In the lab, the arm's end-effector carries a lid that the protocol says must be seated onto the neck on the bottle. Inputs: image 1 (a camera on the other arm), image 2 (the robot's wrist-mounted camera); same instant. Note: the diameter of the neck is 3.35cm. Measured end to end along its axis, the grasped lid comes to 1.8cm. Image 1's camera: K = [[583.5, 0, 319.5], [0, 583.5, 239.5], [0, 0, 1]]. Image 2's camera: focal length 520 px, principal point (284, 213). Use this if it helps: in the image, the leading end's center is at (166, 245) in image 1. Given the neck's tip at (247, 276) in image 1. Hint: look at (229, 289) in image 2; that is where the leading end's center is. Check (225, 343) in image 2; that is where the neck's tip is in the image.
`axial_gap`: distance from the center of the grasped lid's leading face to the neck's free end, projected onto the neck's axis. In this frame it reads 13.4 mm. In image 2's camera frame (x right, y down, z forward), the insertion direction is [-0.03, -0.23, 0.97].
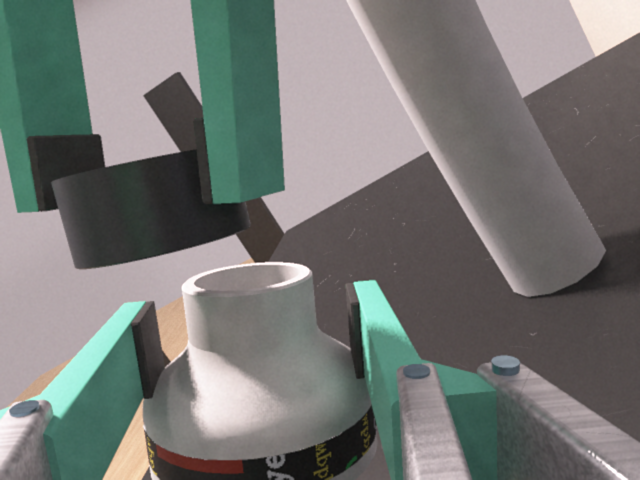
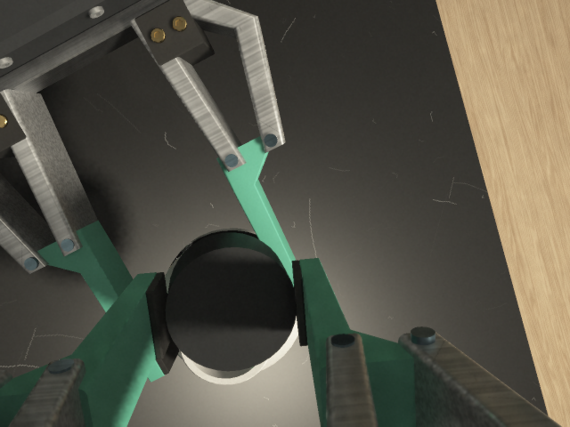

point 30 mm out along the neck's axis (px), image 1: (234, 160)
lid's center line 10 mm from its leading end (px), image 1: (154, 200)
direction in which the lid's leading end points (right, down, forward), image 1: [0.21, 0.97, 0.13]
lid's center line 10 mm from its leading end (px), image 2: (231, 300)
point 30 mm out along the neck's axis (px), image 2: (217, 390)
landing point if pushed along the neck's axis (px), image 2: (232, 275)
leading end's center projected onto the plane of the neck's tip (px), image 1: (173, 305)
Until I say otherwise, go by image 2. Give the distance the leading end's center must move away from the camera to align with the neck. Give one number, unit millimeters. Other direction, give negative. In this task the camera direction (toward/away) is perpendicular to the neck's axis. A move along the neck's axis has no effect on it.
+26.1
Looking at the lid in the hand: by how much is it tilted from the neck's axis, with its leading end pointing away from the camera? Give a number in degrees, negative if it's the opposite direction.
+3
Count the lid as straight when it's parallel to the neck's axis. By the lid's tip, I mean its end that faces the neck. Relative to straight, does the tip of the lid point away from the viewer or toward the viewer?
away
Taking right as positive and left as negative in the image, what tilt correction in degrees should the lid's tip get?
7°
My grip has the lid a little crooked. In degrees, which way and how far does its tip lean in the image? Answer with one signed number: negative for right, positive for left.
7°
